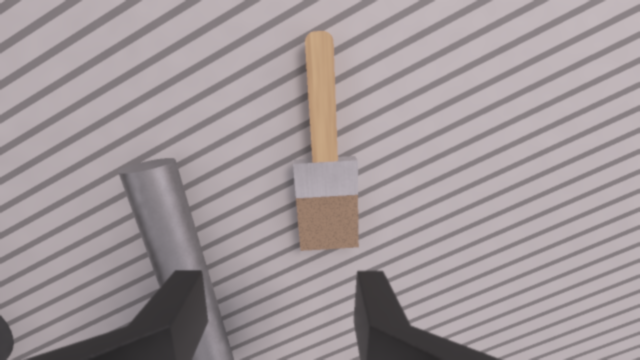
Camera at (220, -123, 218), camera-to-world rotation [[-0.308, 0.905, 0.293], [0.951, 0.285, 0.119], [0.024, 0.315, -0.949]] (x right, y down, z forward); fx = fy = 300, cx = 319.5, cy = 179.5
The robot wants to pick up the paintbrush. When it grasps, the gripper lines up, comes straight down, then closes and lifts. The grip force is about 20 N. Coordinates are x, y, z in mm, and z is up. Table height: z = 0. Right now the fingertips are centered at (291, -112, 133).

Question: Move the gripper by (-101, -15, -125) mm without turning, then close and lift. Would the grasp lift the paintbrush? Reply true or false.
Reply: true
